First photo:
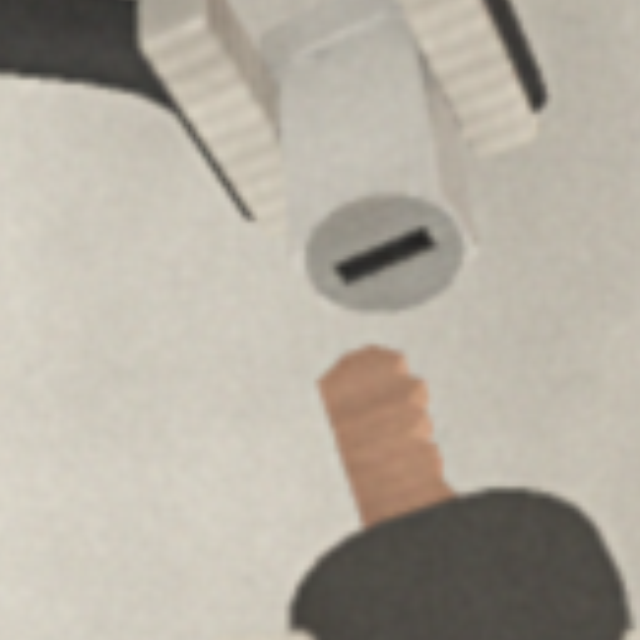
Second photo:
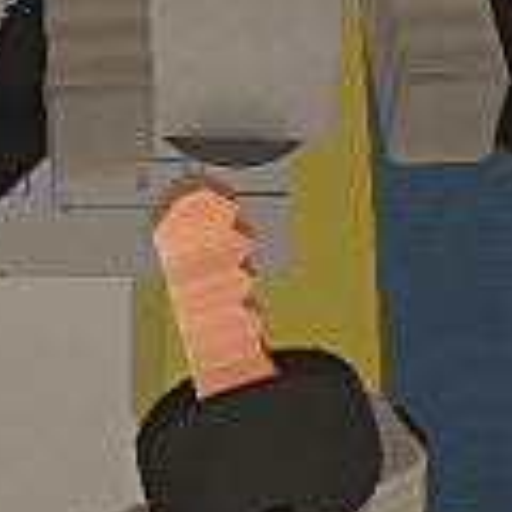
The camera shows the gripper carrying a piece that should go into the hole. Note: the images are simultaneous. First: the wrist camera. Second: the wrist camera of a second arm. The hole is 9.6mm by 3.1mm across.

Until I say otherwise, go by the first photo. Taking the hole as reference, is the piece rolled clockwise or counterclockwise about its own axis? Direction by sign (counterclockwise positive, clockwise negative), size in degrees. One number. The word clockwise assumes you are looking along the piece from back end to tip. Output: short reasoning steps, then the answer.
Across its tip, its midline runs from x=347, y=363 to x=375, y=354
Matched to the hole, that would run from x=348, y=366 to x=374, y=351
So it's rolled about 14° clockwise
So: -14
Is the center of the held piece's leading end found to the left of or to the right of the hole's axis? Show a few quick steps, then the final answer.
Tip at x=361, y=359, hole at x=384, y=255
Gap along the axis ≈ 12.0 mm
Pushed straight in, it lands at x=351, y=265
Its miss has a component of 34.0 px left
Scale that way ≈ 10.84 px/mm
Offset = 34.0 / 10.84 = 3.1 mm
So: Left
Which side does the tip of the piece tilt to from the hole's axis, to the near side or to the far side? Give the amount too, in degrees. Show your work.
If it were straight, the piece would be seen about 47° from end-on
It's seen about 33° from end-on
Its back end leans 47 - 33 = 14° to the near side, so its tip points to the far side
So: 14° to the far side
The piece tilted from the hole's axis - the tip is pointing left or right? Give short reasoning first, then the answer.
Tip at x=361, y=359
30 mm back along its center line: x=436, y=565
If it were straight, that would be at x=391, y=638
The difference has a component of 53.7 px right
At about 13.08 px/mm, that's 53.7 / 13.08 = 4.1 mm
Its back end leans asin(4.1 / 30) = 8° that way, so its tip points left
So: Left
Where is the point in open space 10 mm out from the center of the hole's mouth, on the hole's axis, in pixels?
x=393, y=333
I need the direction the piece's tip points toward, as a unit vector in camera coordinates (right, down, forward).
[-0.18, -0.60, 0.78]
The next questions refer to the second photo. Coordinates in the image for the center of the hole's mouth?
x=232, y=94
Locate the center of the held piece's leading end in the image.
x=190, y=184
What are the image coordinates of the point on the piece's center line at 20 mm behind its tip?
x=230, y=340
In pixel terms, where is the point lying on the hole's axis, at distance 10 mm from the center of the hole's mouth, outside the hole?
x=227, y=166
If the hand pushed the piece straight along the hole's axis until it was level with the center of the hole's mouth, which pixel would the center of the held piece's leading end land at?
x=194, y=98
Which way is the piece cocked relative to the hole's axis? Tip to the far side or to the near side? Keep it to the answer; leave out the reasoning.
Far side
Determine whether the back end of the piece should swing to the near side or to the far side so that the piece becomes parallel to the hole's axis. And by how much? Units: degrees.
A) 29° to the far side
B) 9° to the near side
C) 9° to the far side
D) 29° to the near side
C
